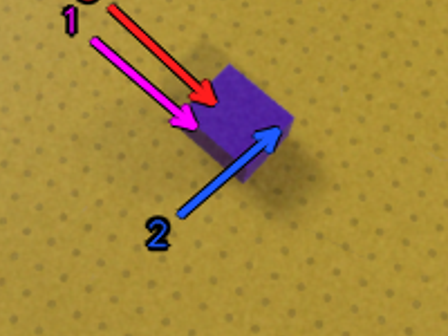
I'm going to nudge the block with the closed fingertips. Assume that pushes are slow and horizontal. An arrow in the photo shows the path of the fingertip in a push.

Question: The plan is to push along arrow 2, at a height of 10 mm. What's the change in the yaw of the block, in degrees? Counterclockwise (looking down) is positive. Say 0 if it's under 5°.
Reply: 48
